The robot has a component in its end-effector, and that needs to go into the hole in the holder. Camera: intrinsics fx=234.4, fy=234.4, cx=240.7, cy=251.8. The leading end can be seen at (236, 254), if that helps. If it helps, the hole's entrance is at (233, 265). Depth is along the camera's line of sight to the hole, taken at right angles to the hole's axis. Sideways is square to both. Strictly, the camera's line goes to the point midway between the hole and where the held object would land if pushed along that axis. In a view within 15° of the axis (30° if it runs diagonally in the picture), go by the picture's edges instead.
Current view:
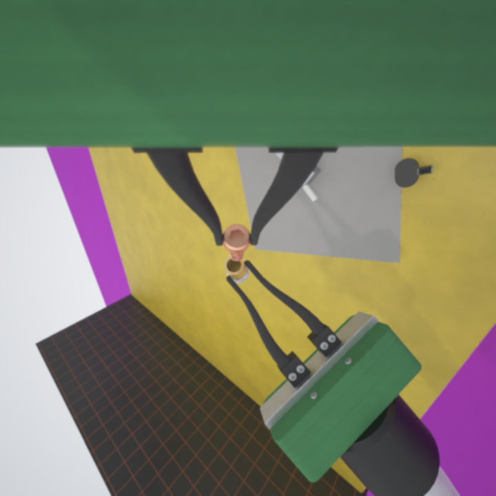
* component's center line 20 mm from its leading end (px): (236, 244)
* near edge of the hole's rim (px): (237, 271)
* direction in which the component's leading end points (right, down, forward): [-0.01, 0.30, 0.95]

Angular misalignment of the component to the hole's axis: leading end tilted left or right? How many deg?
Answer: 7.2° left

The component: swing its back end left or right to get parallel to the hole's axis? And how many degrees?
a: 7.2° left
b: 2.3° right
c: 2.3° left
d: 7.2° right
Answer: a

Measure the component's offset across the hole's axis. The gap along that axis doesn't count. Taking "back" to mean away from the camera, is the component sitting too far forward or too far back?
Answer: too far back

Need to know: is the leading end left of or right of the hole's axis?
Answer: right
